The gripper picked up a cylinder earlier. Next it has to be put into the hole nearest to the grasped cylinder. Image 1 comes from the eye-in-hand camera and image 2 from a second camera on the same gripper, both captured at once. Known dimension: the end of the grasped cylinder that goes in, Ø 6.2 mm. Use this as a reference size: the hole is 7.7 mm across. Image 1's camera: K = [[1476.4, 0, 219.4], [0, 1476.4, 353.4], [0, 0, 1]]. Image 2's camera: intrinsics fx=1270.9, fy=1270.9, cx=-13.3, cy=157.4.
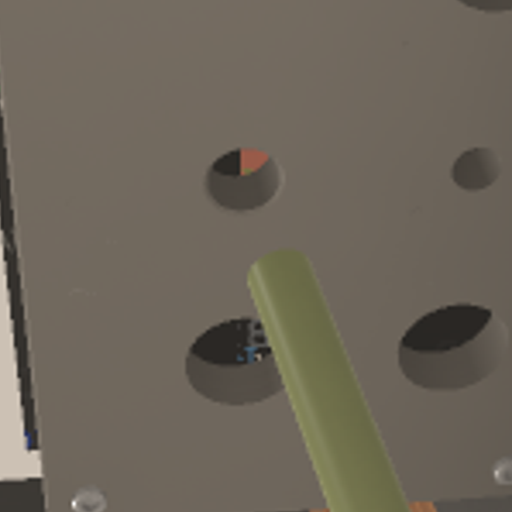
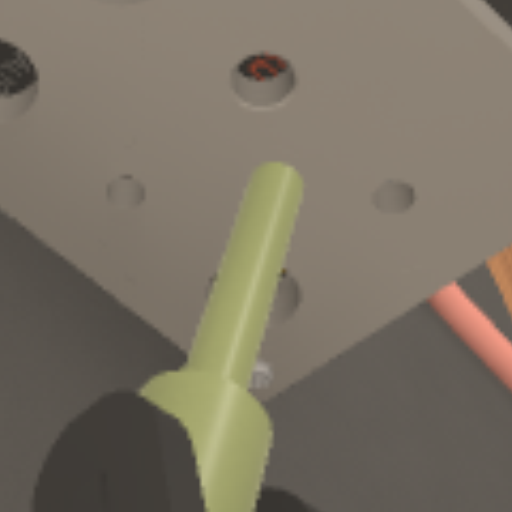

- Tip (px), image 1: (279, 272)
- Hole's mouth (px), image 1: (244, 182)
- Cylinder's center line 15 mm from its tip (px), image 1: (325, 393)
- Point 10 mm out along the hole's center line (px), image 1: (255, 238)
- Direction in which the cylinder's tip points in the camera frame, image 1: [-0.24, -0.74, 0.63]
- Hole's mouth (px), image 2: (263, 82)
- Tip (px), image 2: (276, 185)
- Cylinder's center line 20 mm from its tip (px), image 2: (243, 292)
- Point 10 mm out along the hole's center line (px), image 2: (266, 125)
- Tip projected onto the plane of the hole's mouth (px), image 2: (269, 98)
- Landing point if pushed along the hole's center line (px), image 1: (254, 163)
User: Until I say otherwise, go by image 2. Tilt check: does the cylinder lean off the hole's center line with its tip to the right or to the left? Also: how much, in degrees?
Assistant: 12° right
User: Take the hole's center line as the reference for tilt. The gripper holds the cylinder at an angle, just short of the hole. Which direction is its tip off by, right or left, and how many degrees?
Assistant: Right, 12 degrees
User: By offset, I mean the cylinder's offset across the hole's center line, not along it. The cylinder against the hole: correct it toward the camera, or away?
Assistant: toward the camera
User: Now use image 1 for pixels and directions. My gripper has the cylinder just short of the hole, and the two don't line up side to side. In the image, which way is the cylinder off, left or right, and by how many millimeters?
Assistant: Right, 1.5 mm
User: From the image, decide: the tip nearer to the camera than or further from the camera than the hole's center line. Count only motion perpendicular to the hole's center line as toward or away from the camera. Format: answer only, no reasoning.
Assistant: Nearer
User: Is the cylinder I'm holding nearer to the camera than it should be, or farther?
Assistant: It's nearer than it should be.
